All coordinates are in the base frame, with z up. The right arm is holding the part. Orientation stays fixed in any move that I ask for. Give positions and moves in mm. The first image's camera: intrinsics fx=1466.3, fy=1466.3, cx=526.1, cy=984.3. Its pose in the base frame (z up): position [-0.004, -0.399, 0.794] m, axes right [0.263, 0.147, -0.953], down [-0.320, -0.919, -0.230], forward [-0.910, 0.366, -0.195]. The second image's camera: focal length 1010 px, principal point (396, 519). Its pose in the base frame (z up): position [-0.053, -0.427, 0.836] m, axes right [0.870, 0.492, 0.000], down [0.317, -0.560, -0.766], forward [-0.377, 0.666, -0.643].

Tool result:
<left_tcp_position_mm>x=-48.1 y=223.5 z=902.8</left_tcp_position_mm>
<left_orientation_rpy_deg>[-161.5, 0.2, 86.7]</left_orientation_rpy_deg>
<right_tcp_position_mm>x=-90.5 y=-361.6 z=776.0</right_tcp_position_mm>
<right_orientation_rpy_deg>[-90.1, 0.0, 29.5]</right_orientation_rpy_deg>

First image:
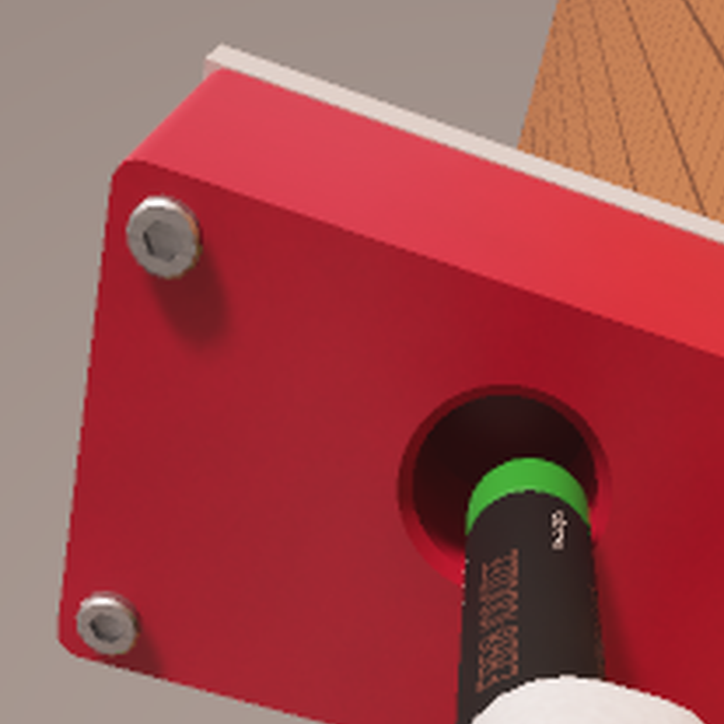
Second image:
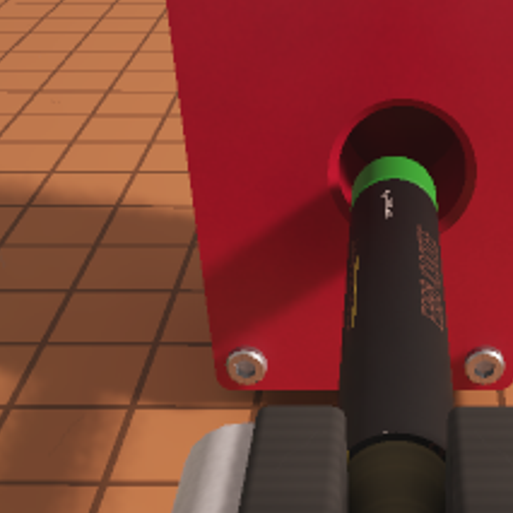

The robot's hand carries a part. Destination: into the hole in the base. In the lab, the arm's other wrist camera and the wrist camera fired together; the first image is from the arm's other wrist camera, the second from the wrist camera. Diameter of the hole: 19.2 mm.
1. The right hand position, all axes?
x=-90.5 y=-361.6 z=776.0
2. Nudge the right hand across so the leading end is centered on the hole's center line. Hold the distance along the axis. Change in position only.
x=1.1 y=0.6 z=3.0
